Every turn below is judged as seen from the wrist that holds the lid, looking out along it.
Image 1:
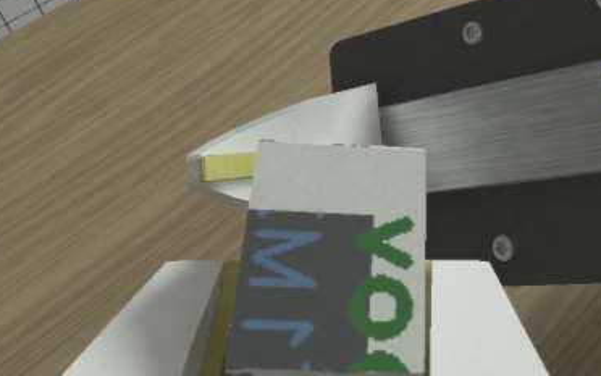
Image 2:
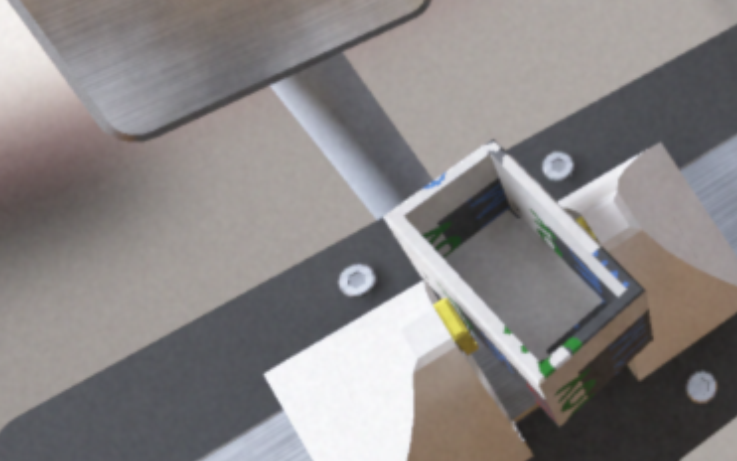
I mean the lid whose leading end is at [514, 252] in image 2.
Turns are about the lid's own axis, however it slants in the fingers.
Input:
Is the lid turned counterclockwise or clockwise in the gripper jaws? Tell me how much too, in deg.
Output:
Clockwise, 9°
